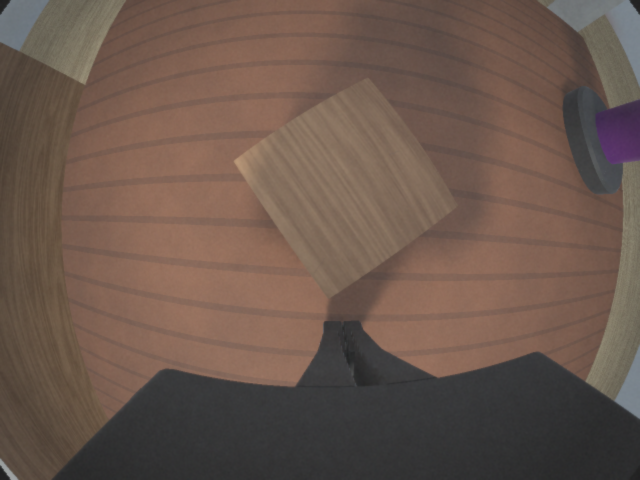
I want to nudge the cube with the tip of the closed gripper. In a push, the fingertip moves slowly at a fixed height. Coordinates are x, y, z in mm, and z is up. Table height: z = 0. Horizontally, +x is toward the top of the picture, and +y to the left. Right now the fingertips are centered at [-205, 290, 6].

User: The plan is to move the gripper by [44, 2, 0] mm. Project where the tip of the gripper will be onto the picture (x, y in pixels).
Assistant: [337, 238]

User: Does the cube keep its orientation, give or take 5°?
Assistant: No

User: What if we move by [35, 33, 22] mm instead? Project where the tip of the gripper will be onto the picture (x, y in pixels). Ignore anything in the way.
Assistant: [251, 270]
